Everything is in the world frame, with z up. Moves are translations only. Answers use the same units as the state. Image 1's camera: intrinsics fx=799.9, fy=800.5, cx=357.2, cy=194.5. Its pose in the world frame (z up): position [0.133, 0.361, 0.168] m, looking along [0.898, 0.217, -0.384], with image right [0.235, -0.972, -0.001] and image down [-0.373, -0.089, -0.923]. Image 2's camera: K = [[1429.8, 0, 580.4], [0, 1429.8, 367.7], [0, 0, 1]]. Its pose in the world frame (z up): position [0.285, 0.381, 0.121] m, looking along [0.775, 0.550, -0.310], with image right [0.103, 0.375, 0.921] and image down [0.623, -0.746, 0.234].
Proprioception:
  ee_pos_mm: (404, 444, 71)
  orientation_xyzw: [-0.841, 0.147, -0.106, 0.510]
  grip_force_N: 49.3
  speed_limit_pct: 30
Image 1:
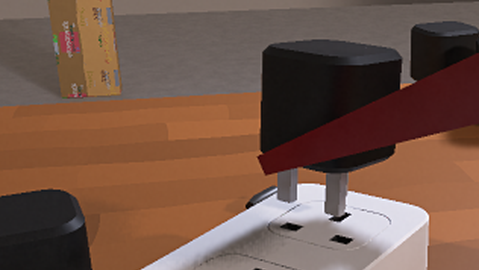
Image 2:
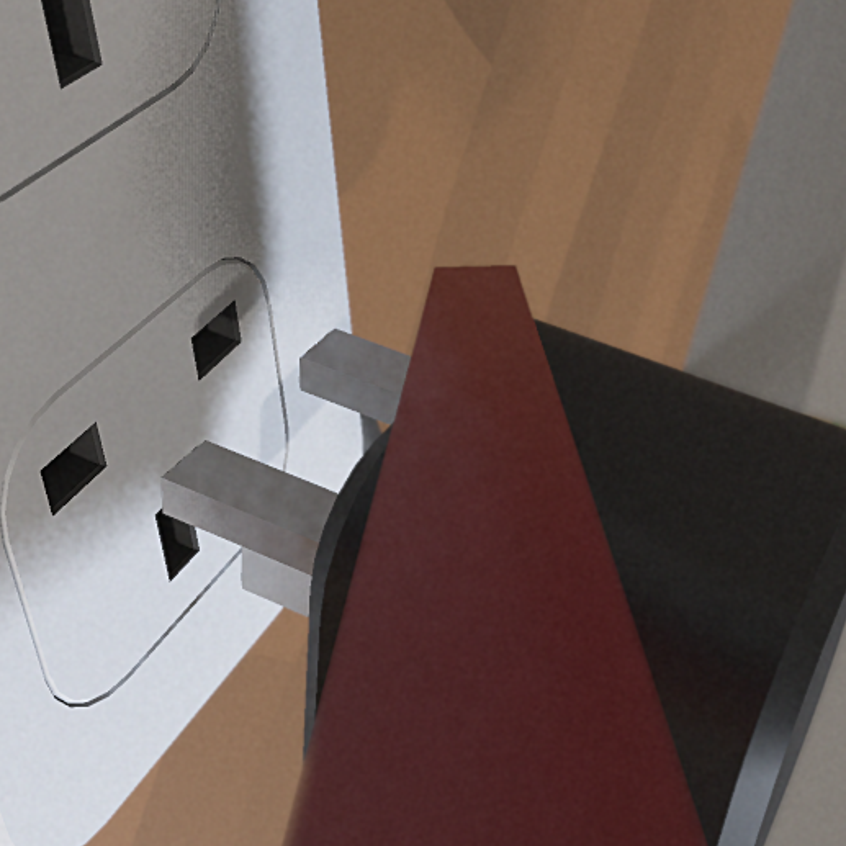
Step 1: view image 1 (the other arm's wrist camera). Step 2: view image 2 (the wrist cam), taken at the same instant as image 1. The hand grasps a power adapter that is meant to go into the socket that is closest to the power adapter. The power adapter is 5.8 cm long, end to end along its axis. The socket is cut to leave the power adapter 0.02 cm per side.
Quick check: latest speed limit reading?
30%

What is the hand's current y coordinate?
444 mm

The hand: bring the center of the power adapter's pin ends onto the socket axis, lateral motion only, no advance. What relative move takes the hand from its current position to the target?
(-1, -2, 0)

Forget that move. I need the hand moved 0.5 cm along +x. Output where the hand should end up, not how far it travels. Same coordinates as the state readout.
(409, 444, 71)
